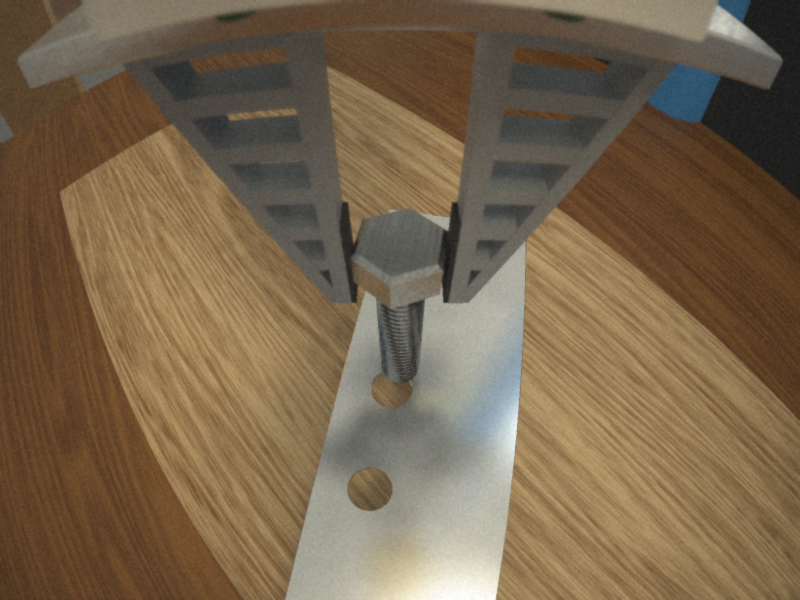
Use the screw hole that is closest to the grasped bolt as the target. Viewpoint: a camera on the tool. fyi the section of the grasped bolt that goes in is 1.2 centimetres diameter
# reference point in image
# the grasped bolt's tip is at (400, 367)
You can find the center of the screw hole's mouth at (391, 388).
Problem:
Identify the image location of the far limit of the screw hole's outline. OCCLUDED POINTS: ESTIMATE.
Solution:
(391, 369)

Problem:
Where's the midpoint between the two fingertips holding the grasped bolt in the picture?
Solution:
(400, 291)

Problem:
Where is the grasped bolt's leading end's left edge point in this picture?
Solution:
(382, 367)

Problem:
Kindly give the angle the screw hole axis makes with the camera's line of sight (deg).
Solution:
22°

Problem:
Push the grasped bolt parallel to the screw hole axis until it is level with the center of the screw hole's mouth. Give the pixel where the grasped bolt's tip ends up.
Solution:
(400, 369)

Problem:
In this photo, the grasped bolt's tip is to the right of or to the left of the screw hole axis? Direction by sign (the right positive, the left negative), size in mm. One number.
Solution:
+2.9

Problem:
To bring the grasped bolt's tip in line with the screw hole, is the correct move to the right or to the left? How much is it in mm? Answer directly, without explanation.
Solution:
left, 2.9 mm

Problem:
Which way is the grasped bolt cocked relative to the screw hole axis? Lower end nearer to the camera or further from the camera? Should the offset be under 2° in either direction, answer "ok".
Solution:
ok

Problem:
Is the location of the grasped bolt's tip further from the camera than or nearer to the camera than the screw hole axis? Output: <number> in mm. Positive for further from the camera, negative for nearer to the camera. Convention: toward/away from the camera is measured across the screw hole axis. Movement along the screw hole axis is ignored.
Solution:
+6.6
